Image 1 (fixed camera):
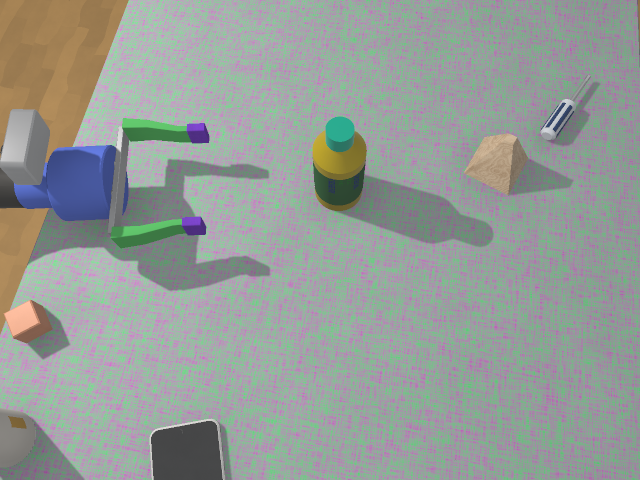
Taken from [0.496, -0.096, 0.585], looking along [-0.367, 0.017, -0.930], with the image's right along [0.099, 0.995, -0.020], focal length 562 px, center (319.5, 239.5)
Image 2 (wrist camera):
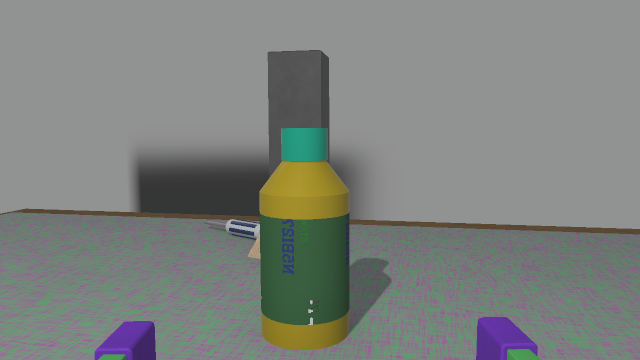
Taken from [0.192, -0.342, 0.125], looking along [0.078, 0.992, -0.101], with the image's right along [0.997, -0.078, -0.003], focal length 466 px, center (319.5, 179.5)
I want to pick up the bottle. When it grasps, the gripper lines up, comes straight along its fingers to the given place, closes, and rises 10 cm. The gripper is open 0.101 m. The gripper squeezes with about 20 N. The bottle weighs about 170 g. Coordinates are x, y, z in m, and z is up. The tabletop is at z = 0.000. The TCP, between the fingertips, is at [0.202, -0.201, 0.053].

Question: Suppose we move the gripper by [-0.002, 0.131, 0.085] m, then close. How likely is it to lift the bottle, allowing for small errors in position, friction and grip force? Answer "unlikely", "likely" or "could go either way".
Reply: unlikely

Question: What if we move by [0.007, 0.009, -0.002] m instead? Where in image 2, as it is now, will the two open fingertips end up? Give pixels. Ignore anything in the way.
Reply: [187, 353] and [485, 349]

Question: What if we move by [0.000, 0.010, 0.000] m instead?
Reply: [164, 347] and [464, 343]

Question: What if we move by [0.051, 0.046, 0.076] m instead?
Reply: [309, 121] and [557, 120]
